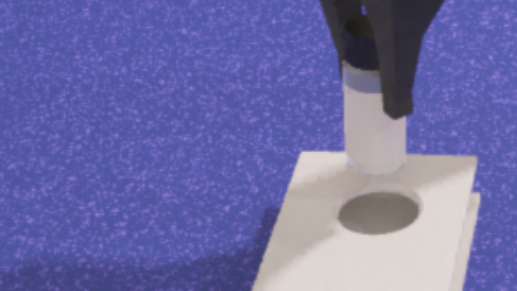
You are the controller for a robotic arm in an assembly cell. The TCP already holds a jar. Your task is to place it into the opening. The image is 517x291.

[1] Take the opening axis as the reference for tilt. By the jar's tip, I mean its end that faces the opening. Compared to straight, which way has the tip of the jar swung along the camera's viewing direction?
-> Toward the camera
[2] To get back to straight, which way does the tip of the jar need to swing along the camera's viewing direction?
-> Away from the camera
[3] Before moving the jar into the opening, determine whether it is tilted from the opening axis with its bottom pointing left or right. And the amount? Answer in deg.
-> Left, 5°
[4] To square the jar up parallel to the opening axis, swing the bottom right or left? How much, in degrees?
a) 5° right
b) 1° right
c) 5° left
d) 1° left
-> a
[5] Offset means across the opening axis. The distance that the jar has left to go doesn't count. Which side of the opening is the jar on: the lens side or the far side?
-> the far side
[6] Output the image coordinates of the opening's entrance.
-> (377, 208)
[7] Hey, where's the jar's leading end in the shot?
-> (375, 164)
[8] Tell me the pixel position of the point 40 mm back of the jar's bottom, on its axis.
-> (374, 59)
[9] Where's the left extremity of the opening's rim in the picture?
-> (336, 211)
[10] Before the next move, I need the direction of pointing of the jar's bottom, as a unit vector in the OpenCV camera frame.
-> [0.06, 0.92, 0.39]
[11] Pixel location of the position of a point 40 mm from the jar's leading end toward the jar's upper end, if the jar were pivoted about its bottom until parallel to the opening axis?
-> (364, 64)
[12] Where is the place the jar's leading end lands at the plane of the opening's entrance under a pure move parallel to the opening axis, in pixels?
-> (377, 185)
